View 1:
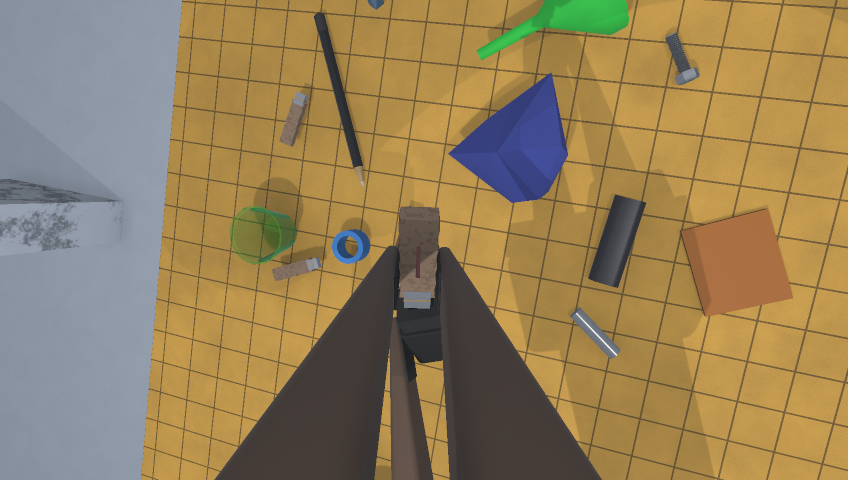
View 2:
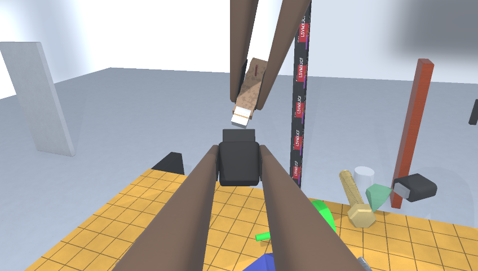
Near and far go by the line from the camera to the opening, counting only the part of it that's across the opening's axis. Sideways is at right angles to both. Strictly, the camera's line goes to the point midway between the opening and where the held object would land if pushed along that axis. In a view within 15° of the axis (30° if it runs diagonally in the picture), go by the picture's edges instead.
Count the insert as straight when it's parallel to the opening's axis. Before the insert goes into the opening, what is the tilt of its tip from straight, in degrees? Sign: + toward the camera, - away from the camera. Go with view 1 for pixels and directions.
-8°
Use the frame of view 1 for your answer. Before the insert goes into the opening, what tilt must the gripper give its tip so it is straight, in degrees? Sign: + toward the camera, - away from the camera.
+8°
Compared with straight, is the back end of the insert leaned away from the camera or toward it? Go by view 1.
Toward the camera
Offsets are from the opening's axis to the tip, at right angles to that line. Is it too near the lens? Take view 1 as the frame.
Yes
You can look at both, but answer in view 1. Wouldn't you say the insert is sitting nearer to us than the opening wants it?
Yes
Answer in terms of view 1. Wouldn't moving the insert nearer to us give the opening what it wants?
No
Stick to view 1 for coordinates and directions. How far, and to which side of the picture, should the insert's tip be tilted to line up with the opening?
17° to the right
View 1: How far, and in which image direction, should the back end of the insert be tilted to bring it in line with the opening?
17° to the left
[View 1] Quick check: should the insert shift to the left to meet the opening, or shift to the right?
It should shift to the right.
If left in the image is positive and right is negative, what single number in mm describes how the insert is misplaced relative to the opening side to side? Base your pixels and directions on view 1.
+1.2 mm
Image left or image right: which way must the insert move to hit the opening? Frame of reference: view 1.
Image right
